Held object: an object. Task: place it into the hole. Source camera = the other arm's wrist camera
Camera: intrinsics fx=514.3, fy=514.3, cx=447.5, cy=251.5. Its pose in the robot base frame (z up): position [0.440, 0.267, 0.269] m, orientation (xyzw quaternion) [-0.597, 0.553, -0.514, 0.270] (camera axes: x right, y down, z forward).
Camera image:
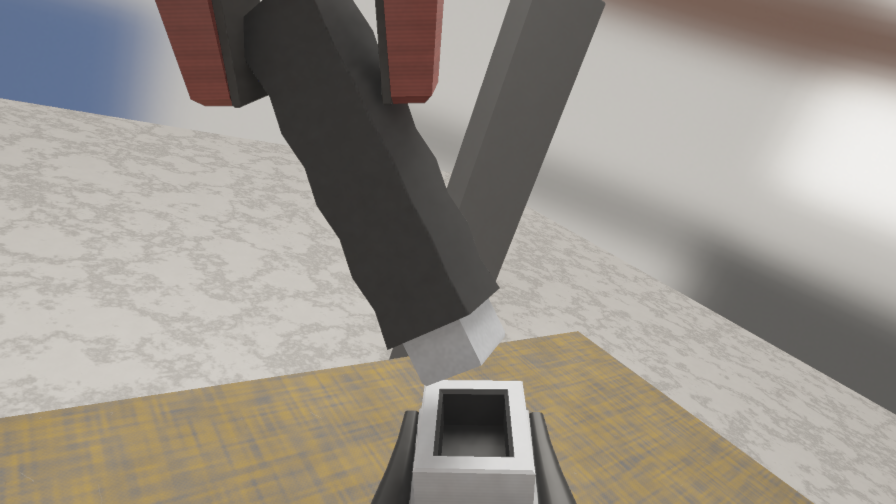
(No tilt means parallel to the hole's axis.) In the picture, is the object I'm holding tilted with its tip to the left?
No
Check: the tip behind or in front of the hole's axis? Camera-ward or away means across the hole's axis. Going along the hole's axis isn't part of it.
behind
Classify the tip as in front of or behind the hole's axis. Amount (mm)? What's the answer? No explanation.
behind, 2.3 mm
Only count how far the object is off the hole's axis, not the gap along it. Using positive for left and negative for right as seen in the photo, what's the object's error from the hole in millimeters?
+0.9 mm
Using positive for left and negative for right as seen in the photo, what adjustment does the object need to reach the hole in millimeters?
-0.9 mm
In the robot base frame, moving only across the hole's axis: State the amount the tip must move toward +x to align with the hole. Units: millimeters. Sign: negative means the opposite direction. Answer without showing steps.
-2.5
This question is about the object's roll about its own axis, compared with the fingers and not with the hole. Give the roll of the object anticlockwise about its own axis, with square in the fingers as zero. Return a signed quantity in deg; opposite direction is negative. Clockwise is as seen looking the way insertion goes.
-20.3
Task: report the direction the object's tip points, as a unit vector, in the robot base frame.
[-0.41, -0.63, -0.66]
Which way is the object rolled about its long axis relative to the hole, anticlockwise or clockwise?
clockwise
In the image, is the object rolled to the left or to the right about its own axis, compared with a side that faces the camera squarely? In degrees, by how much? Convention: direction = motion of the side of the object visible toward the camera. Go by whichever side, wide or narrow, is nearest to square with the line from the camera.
left, 26.5°
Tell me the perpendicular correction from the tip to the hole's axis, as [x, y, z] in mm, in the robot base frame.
[-2.5, -0.5, 0.2]
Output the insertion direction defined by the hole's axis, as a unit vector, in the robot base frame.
[0.00, -0.34, -0.94]
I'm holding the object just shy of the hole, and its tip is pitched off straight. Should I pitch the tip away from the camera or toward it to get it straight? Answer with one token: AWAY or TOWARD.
AWAY
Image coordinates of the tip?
(467, 360)
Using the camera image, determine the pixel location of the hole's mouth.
(473, 419)
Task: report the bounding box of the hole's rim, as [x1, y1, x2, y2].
[437, 390, 509, 454]
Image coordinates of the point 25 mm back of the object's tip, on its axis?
(400, 222)
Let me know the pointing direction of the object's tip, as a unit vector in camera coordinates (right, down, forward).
[0.44, 0.90, -0.01]
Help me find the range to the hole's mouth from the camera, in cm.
9.0 cm
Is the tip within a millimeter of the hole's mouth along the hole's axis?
no
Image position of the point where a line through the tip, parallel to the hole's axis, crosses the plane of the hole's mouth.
(468, 410)
